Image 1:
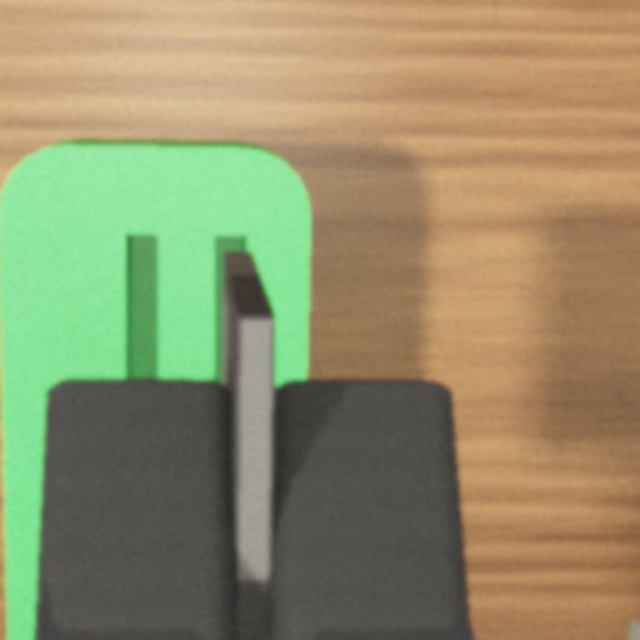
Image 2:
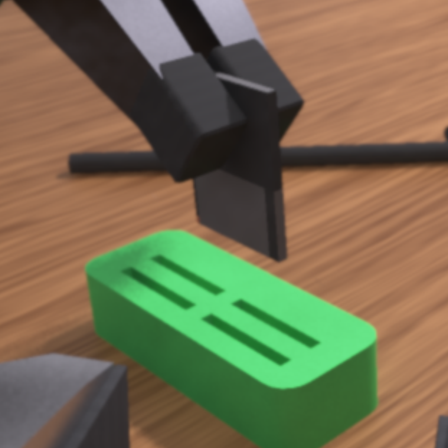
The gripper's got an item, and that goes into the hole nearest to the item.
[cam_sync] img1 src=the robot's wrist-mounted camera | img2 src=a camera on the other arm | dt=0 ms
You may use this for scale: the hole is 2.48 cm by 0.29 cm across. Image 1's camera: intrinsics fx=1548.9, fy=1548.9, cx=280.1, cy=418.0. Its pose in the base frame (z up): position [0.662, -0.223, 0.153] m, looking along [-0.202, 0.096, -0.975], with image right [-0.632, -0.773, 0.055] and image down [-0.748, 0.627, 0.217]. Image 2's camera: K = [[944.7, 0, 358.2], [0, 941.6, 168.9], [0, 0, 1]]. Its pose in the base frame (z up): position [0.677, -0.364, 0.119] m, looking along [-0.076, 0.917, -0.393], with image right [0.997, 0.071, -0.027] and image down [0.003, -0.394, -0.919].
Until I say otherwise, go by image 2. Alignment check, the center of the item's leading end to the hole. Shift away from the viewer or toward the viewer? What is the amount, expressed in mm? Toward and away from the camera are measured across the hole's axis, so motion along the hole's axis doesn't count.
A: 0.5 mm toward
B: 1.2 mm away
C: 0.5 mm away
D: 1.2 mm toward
B
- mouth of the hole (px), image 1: (229,373)
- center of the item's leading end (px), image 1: (236,409)
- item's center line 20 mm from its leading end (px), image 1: (246,475)
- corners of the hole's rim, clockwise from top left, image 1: (214,235), (247,235), (244,506), (212,506)
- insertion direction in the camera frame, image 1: [-0.06, -0.22, 0.97]
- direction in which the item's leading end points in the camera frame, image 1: [-0.06, -0.22, 0.97]
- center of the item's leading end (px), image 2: (240,240)
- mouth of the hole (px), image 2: (244,338)
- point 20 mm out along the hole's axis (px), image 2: (236,248)
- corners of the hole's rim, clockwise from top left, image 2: (200,318), (211,313), (291,359), (280,366)
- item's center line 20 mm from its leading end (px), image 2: (231,141)
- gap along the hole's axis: 22.2 mm
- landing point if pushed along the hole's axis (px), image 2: (249,341)
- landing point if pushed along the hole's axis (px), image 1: (229,357)
